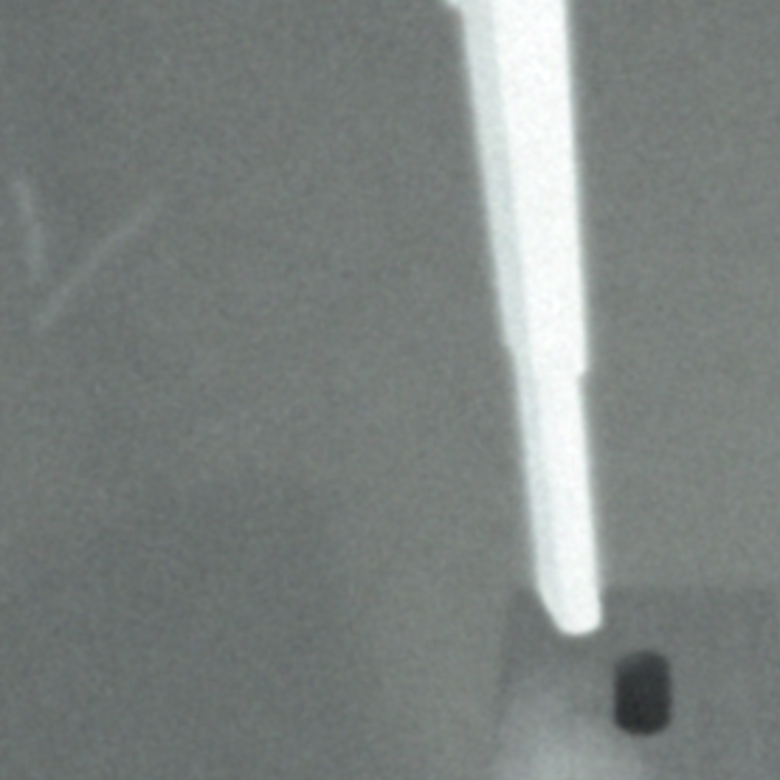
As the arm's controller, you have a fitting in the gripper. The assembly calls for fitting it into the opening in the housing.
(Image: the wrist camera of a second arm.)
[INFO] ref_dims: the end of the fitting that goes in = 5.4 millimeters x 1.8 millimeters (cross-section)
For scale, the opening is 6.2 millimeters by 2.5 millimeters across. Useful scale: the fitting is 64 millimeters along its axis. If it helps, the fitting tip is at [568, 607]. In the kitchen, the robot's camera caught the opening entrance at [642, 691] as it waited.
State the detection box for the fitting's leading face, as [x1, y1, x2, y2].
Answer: [539, 581, 598, 634]
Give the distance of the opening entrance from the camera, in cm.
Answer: 6.4 cm
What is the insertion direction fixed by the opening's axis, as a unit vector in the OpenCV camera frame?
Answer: [0.00, 0.85, 0.53]
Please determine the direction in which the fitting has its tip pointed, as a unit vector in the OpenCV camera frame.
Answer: [0.05, 0.91, 0.42]
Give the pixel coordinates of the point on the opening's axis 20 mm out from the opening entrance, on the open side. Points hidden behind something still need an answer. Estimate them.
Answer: [636, 256]
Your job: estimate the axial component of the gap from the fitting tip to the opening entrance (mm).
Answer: 2.9 mm
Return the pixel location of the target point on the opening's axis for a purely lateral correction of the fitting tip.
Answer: [641, 638]
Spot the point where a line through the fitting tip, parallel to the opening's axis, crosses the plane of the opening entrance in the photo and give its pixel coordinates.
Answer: [571, 659]
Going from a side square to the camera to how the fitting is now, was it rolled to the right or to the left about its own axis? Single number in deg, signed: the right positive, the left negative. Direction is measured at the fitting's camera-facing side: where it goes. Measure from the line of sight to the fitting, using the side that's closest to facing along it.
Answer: 12
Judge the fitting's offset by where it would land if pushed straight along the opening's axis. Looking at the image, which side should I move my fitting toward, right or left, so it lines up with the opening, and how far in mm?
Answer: Right, 3.1 mm
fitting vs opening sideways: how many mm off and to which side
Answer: 3.1 mm, left
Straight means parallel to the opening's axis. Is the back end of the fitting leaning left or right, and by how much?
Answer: Left, 3°
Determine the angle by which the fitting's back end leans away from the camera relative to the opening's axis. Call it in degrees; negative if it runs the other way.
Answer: 7
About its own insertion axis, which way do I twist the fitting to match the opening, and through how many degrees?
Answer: Clockwise, through 17 degrees.
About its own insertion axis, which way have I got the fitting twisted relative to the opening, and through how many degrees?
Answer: Counterclockwise, through 17 degrees.
